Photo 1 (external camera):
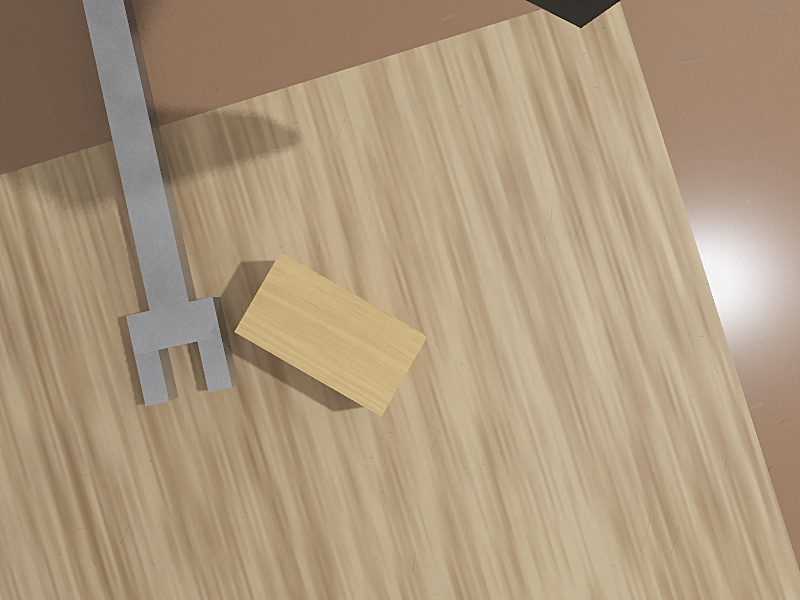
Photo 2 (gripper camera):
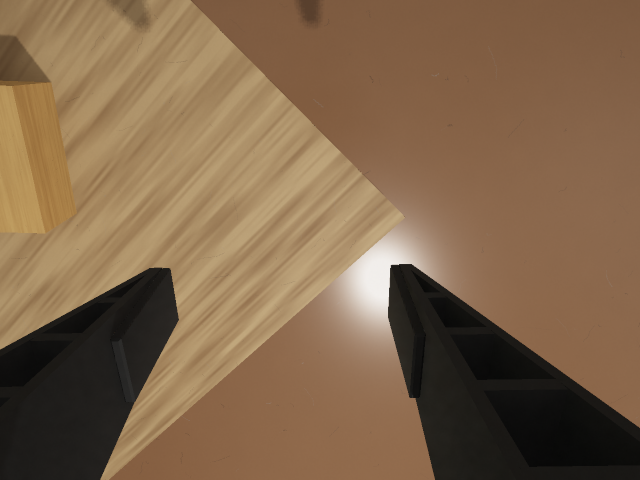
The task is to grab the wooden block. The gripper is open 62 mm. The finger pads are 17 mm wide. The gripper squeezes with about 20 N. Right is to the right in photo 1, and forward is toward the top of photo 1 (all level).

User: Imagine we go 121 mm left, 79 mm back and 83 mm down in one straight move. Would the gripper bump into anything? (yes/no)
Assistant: no
